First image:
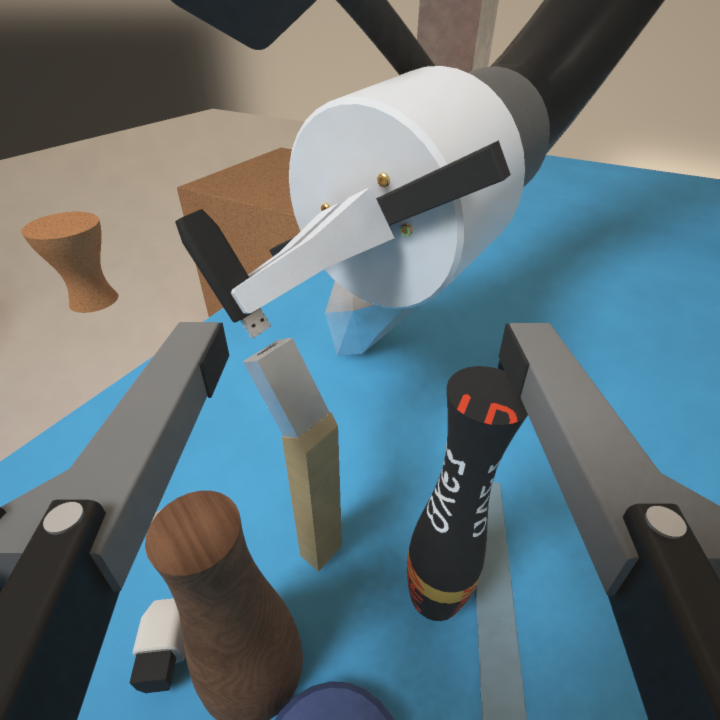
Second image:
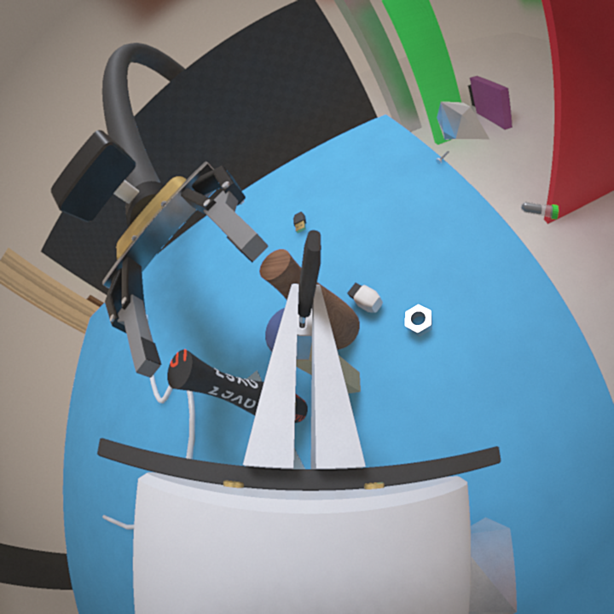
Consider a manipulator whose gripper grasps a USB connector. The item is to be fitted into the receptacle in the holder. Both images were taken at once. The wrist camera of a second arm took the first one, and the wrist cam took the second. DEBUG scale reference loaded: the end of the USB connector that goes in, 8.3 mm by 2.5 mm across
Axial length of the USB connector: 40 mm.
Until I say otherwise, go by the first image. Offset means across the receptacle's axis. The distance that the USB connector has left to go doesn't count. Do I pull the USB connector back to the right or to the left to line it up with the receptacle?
left

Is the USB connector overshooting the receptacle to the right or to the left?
right

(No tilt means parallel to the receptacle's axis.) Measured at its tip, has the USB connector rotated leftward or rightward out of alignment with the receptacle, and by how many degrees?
Rightward, 4.4°

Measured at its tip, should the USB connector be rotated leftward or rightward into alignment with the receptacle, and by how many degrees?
Leftward, 4.4°

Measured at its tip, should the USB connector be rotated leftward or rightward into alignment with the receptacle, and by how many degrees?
Leftward, 4.4°
